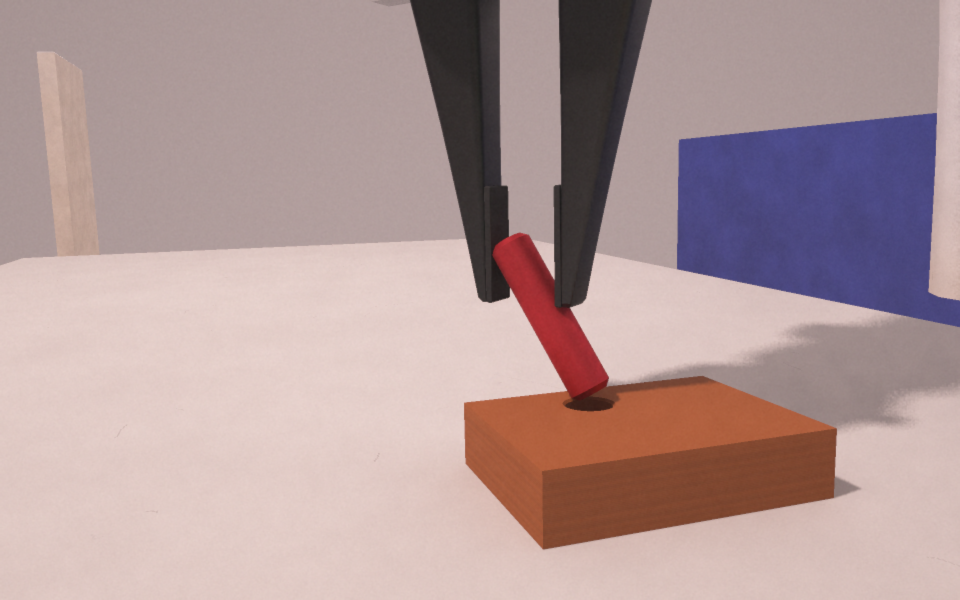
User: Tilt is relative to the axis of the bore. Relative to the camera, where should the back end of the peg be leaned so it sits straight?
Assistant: Toward the camera

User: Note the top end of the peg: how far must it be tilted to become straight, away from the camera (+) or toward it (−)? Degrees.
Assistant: -13°

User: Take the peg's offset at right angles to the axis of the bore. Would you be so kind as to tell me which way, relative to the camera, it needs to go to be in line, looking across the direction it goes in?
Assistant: Toward the camera

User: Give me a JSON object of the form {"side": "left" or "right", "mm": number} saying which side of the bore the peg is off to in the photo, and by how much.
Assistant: {"side": "right", "mm": 1.2}

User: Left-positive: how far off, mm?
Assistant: -1.2 mm

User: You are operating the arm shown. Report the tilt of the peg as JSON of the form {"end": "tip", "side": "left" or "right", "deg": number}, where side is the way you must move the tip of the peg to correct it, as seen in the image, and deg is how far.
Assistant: {"end": "tip", "side": "left", "deg": 29}
